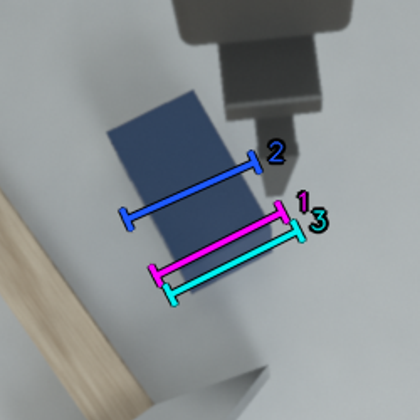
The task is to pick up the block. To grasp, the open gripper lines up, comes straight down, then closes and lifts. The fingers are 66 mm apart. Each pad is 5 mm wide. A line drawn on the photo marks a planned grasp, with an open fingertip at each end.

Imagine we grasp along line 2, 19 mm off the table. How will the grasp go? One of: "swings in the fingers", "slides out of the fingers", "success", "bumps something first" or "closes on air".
success
